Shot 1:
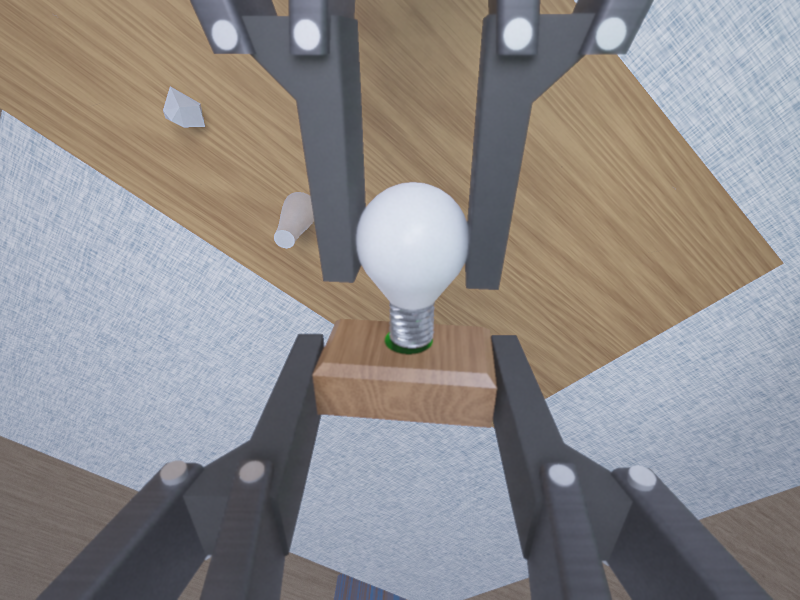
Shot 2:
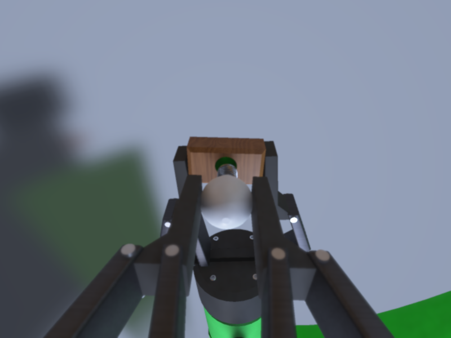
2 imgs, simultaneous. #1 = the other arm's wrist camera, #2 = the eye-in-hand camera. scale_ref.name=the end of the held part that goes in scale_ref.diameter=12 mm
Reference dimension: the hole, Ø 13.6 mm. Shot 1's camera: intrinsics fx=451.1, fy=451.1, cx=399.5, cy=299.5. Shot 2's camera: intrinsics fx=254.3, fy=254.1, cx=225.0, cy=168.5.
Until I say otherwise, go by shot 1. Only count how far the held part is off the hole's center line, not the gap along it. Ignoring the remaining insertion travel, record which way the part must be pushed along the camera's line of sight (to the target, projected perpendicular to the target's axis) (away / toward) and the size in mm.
Away, 2.1 mm
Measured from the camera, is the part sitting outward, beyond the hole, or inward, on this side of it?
Inward
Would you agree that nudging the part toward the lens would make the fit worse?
Yes
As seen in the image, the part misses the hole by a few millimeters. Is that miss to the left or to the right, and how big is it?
To the right, 0.8 mm
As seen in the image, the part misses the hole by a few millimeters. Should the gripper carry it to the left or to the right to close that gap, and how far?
To the left, 0.8 mm
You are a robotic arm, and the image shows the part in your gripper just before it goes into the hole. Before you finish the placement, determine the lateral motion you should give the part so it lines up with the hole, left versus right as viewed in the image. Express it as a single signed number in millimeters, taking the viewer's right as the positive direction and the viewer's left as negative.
-0.8 mm
